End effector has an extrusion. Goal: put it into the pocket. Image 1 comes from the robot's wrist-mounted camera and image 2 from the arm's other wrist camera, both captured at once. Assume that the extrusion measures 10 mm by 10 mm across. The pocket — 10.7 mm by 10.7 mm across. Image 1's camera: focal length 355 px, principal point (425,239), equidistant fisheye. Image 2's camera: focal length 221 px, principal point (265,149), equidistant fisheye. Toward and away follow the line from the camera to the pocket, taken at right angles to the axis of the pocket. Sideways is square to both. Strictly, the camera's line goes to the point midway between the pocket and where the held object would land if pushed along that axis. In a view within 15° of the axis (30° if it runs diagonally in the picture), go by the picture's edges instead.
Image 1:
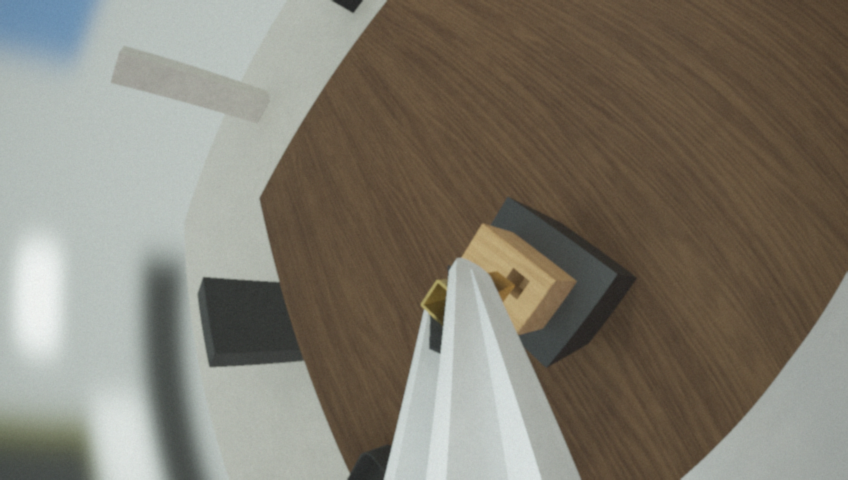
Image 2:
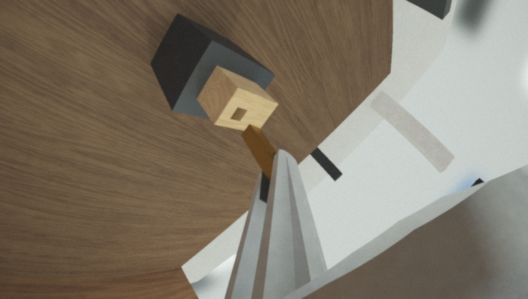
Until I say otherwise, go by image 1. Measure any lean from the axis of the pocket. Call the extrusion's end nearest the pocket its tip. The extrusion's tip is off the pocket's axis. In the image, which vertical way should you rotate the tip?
Down
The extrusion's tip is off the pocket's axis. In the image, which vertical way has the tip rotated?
Up
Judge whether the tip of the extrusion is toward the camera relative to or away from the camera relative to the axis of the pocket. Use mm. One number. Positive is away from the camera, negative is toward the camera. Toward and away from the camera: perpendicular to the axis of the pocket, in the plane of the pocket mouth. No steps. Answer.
-2.7
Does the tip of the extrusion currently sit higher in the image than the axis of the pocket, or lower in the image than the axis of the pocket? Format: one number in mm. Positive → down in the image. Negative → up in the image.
+1.8
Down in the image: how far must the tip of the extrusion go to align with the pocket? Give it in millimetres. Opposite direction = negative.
-1.8
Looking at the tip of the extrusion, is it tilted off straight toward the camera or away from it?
Away
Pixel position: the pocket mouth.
(515,283)
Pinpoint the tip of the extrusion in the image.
(498,287)
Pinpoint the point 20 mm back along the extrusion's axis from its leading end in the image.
(479,293)
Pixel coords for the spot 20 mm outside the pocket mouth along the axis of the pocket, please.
(493,283)
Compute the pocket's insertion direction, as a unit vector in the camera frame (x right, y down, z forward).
[0.65, 0.12, 0.75]
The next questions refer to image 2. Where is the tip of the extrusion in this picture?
(250,131)
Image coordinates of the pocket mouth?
(238,114)
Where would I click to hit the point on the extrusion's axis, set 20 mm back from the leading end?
(263,152)
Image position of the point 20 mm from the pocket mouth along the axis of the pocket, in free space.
(253,131)
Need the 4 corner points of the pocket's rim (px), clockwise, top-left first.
(237,107), (247,110), (239,121), (229,118)
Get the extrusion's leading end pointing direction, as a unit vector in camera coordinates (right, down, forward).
[-0.44, -0.66, 0.61]
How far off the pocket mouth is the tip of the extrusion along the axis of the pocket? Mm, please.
20.4 mm
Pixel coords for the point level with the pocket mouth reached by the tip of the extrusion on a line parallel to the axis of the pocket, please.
(235,113)
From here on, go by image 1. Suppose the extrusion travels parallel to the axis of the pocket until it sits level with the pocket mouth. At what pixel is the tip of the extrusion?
(520,287)
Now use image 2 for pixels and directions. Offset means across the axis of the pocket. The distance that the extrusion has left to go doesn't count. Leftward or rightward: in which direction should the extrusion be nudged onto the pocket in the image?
Rightward
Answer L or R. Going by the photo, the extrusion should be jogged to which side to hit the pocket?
R
